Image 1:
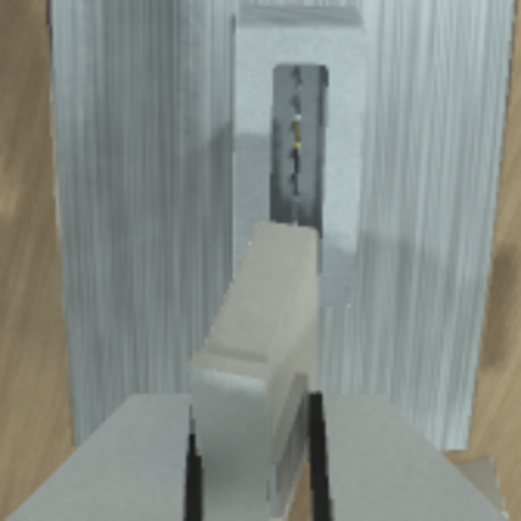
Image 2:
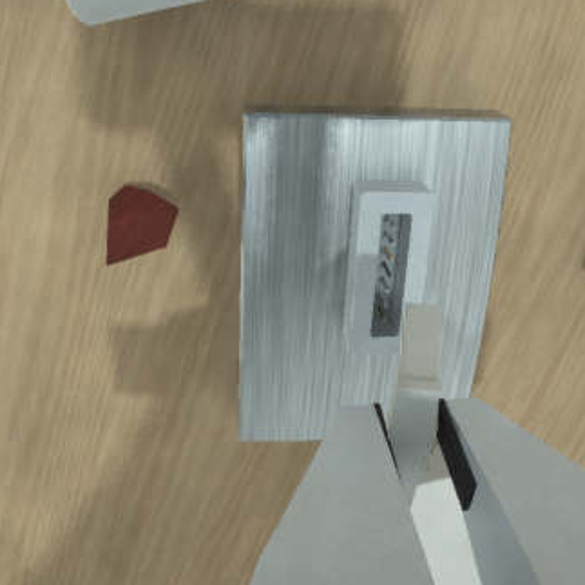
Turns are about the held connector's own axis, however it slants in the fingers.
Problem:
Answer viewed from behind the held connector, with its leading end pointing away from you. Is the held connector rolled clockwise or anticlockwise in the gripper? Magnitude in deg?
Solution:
2° anticlockwise
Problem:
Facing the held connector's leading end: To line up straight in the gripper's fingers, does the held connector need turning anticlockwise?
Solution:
Yes
